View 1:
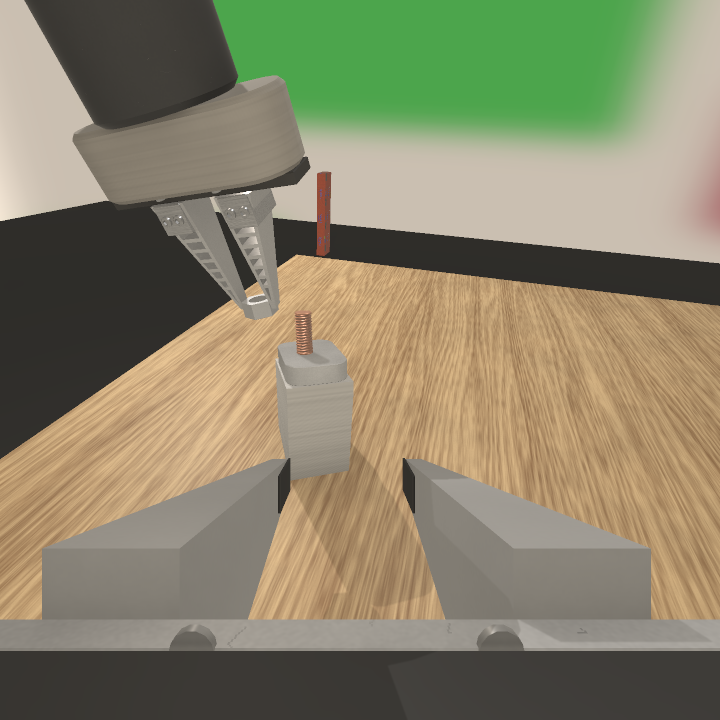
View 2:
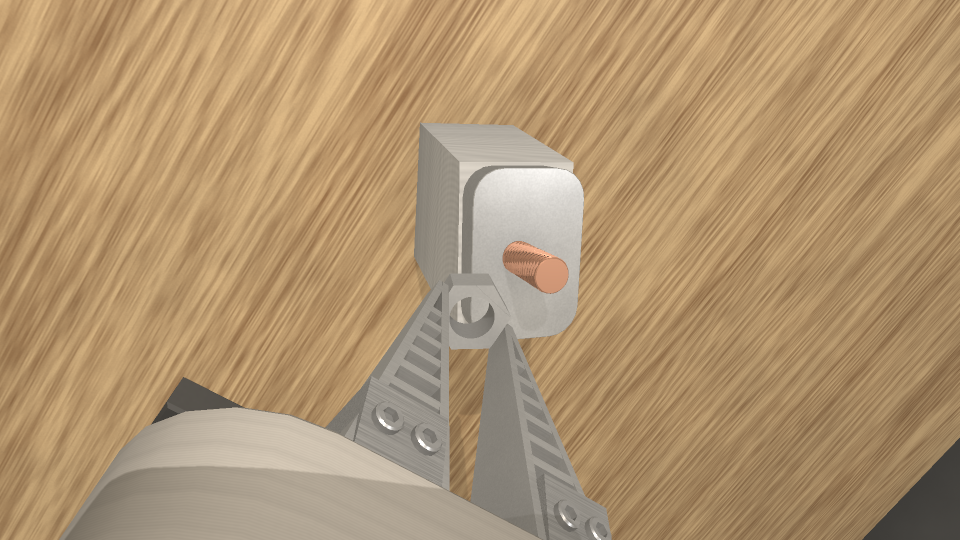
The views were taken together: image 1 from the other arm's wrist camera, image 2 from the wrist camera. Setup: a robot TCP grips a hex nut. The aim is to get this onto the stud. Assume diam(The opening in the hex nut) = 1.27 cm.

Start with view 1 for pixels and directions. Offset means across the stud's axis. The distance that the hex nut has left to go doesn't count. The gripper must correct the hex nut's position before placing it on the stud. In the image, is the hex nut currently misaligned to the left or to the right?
To the left

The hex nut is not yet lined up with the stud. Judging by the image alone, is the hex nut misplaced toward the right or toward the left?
Toward the left

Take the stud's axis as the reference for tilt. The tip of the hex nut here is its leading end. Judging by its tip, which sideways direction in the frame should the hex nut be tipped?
Left

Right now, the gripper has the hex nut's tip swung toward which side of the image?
Right

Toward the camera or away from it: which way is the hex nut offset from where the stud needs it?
Toward

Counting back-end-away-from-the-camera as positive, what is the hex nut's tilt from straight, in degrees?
-7 degrees

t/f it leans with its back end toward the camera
true
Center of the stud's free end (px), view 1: (302, 311)
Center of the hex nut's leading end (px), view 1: (262, 313)
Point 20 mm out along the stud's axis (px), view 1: (301, 282)
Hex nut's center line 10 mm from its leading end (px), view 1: (258, 299)
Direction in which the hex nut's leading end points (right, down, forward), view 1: [0.15, 0.88, 0.44]
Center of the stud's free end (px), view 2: (552, 276)
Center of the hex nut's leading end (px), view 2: (467, 303)
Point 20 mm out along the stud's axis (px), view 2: (582, 292)
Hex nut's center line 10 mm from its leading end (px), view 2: (472, 317)
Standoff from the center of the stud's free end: 2.1 mm
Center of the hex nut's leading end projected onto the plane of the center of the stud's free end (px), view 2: (465, 301)
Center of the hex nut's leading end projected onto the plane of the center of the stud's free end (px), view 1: (262, 316)
